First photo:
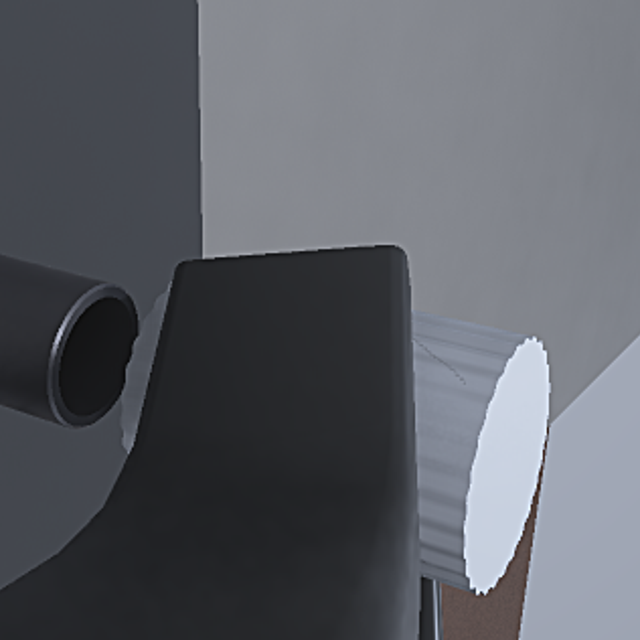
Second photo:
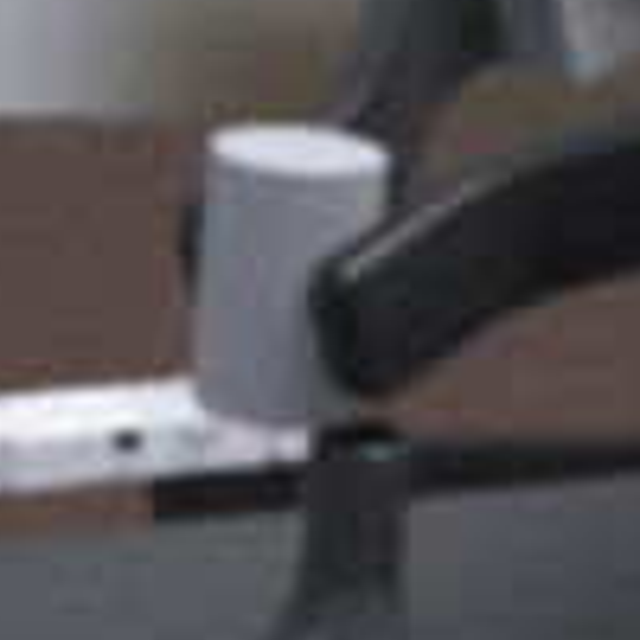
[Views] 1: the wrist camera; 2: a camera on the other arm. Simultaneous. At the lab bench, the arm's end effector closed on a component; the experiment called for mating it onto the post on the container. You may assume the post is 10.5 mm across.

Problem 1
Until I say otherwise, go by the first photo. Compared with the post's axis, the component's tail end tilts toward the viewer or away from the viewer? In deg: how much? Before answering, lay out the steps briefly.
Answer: Leading end at (187, 374)
20 mm back along its center line: (431, 441)
If it were straight, that would be at (432, 445)
The difference has a component of 2.0 px toward the viewer
At about 4.34 px/mm, that's 2.0 / 4.34 = 0.5 mm
Its tail end leans asin(0.5 / 20) = 1° that way, so its leading end points away from the viewer
Final answer: 1° toward
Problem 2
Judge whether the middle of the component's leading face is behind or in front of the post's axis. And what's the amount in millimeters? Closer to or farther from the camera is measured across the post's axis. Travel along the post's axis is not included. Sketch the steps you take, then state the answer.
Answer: The first photo: leading end at (187, 374), post at (97, 356)
The second photo: leading end at (275, 400), post at (362, 433)
Let g be the gap along the axis, d the offset away from the first photo's camera, and s the offset downward in the first photo
s ≈ -0.6 mm
In the first photo it looks 6.9 mm out along the axis: 0.84 g + 0.55 d = 6.9
In the second photo it looks -8.8 mm across the axis (right is positive): -0.99 d + 0.13 s = -8.8
Solving: g = 2.4 mm, d = 8.8 mm
Final answer: 8.8 mm behind
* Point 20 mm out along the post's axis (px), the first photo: (353, 431)
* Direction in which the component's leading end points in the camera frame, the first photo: [-0.87, -0.14, 0.47]
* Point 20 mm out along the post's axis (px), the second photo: (378, 238)
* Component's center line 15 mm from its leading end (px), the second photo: (288, 255)
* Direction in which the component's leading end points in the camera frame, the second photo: [-0.08, 0.95, 0.29]
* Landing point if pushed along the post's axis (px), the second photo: (273, 423)
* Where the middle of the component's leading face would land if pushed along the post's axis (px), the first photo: (160, 366)
